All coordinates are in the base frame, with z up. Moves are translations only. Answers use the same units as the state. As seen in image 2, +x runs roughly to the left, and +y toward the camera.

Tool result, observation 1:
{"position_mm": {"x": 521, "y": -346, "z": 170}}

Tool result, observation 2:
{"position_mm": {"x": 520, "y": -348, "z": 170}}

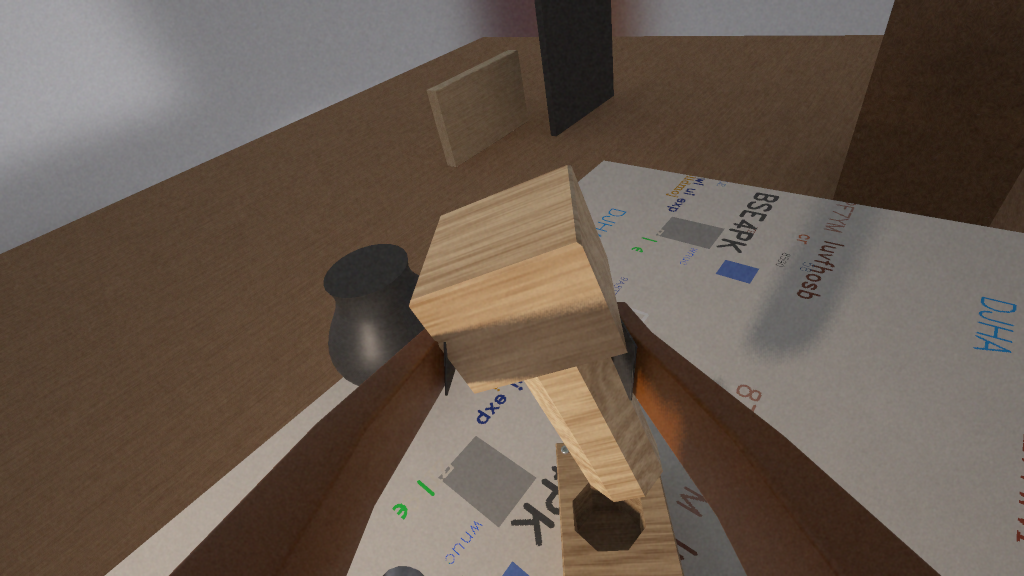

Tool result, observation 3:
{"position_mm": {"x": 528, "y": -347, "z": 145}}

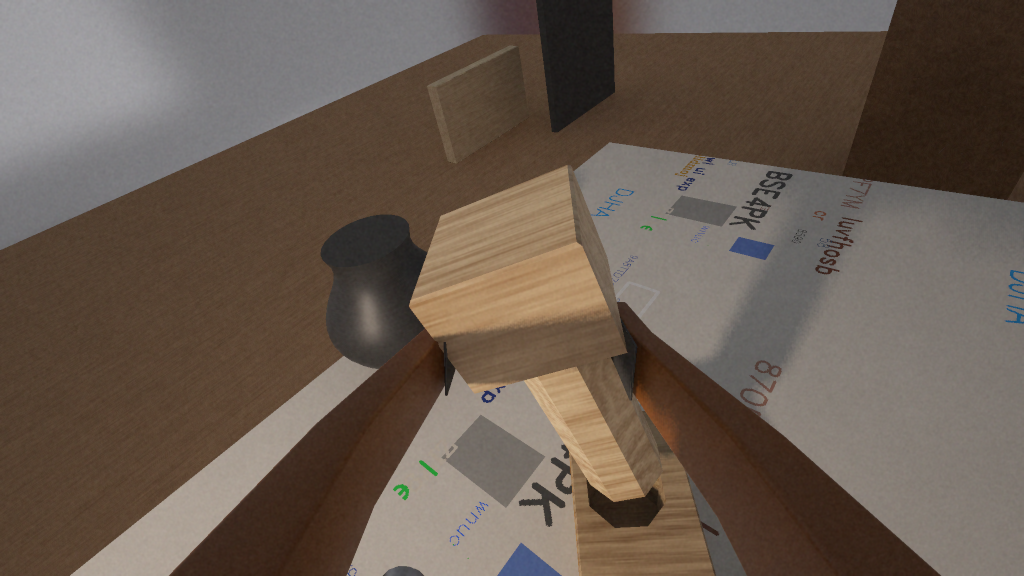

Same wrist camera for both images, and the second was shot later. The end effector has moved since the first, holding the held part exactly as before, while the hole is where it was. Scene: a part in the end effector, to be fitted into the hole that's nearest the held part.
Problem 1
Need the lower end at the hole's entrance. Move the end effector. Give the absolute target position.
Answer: {"x": 528, "y": -346, "z": 124}
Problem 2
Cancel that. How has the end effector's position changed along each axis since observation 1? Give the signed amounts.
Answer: {"x": 7, "y": -1, "z": -25}
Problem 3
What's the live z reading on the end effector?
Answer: 145
